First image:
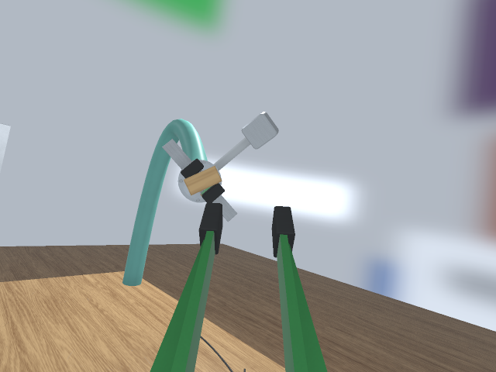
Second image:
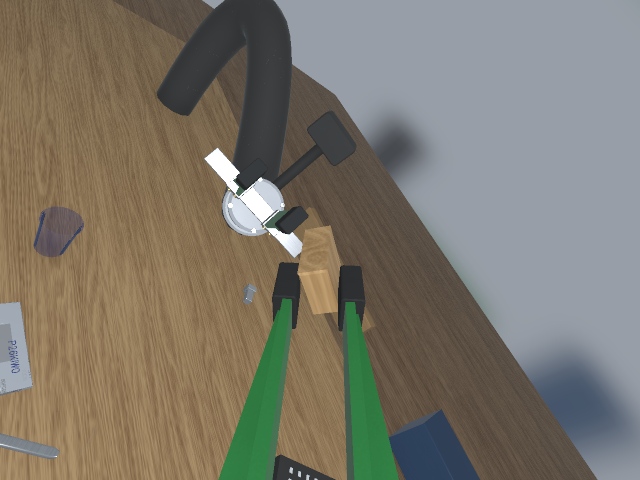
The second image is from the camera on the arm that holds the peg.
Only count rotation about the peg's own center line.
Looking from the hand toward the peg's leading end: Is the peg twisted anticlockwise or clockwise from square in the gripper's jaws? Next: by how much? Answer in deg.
Anticlockwise, 16 degrees

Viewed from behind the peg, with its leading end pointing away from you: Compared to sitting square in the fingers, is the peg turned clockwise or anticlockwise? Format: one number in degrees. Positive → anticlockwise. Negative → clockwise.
16

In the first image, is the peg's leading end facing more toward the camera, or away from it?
Toward
